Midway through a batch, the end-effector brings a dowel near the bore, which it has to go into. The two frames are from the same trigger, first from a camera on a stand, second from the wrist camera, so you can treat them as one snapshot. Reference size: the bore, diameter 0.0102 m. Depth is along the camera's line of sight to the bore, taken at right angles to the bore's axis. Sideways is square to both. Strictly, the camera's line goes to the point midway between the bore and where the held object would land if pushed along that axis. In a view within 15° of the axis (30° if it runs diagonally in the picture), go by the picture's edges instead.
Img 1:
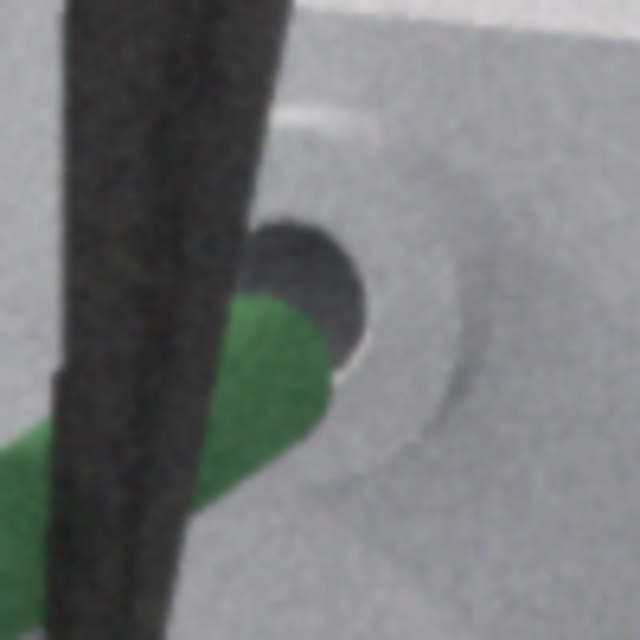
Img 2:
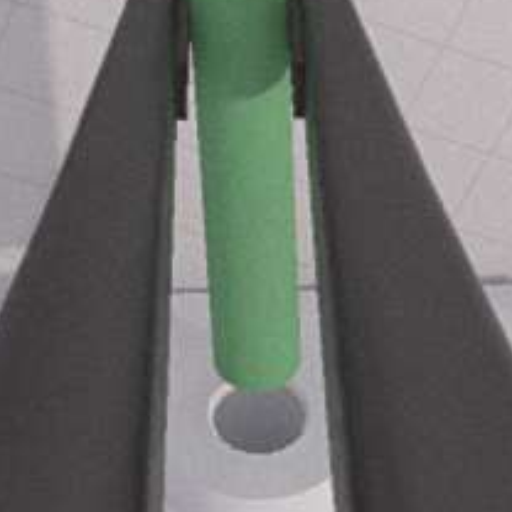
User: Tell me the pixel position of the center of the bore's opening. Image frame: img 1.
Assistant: (288, 305)

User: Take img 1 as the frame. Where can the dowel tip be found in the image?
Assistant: (259, 373)

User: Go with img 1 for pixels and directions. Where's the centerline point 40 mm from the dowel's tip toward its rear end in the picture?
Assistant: (19, 537)

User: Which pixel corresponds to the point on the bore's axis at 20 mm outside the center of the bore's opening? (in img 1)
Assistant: (164, 375)

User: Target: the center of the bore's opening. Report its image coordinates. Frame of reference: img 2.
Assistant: (258, 412)

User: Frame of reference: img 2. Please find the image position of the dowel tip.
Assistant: (257, 357)

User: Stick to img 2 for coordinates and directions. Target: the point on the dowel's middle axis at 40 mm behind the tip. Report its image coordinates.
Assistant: (240, 53)

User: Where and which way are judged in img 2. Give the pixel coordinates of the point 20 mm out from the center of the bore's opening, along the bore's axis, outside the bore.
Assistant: (256, 272)

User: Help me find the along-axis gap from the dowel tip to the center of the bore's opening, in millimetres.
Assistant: 4.7 mm

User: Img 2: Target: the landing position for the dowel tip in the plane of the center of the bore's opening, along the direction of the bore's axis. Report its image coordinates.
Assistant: (257, 388)

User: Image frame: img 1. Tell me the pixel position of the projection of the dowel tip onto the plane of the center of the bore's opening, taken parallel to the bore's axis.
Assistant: (287, 357)

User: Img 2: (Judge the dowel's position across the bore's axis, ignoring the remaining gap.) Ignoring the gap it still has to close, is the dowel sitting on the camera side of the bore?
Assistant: No

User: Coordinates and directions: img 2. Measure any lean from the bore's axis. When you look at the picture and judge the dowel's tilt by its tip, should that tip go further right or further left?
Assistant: The tip should go further left.

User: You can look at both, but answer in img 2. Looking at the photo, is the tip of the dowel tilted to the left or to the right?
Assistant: To the right.

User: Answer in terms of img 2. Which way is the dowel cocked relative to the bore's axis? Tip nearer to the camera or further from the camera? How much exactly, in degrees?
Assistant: Nearer, 1°

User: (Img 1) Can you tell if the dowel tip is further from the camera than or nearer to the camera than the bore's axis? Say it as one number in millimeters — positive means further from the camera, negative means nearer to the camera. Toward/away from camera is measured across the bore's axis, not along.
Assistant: 1.8

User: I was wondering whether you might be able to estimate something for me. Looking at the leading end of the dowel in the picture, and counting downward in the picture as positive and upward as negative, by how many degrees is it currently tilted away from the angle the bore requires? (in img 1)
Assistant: -2°

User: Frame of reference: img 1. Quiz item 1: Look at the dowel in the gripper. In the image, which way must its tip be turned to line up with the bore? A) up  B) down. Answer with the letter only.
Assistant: B
